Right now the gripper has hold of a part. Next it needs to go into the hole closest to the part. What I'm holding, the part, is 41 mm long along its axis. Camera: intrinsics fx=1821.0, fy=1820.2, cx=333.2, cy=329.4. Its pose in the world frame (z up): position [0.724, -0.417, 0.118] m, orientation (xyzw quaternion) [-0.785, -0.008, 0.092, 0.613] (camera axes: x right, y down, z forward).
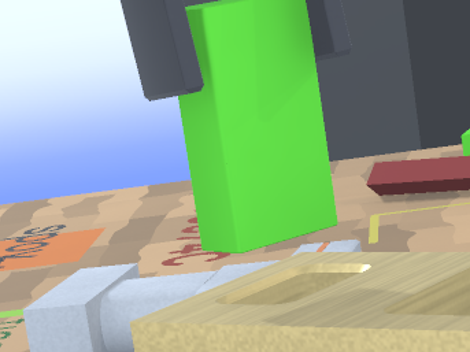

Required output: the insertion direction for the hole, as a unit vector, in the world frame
[0.00, 0.00, -1.00]

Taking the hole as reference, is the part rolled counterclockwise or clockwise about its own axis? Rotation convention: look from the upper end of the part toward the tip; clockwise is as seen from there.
clockwise

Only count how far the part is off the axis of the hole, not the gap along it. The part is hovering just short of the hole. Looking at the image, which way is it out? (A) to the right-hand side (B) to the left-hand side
B

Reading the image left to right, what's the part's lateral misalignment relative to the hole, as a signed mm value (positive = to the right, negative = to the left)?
-3.0 mm

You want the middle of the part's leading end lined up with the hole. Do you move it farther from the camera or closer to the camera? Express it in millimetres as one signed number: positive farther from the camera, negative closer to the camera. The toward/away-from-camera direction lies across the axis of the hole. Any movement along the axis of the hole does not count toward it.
8.7

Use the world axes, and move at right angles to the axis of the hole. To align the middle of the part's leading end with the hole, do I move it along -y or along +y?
+y

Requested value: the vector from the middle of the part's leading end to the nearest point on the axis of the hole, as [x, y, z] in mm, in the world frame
[1.3, 9.1, 0.0]

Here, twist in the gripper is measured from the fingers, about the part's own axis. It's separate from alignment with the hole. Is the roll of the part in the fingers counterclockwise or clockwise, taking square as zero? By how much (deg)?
16° counterclockwise

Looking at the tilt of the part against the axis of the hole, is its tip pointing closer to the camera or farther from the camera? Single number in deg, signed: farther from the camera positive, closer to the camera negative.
0

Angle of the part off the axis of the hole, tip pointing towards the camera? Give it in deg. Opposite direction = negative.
0

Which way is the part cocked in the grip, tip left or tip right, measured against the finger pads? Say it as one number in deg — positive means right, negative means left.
-3

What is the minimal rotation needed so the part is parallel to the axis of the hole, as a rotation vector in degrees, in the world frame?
[0, 0, 0]
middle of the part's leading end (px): (270, 237)
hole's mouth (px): (294, 283)
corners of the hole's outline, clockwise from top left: (216, 301), (303, 265), (369, 265), (284, 303)
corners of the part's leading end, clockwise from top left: (200, 250), (299, 222), (340, 224), (240, 254)
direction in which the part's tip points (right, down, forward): [0.14, 0.96, 0.23]
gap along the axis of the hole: 10.4 mm
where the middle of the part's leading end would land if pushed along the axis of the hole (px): (279, 295)
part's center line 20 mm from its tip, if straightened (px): (254, 123)
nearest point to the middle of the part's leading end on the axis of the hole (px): (286, 226)
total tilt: 0°
